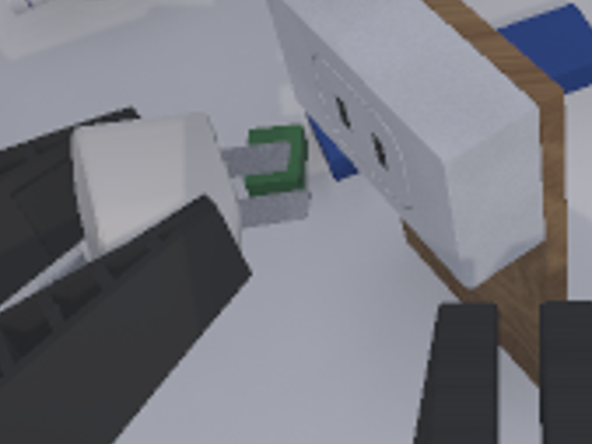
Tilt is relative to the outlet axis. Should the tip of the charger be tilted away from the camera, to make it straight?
No
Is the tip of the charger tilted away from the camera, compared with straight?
Yes
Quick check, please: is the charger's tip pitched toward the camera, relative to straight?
No
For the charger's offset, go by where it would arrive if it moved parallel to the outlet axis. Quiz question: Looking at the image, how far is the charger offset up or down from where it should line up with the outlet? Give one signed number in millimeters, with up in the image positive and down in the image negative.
-1.3 mm
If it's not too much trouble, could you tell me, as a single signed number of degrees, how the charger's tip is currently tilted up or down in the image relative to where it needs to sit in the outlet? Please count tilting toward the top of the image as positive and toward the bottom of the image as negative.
-23°
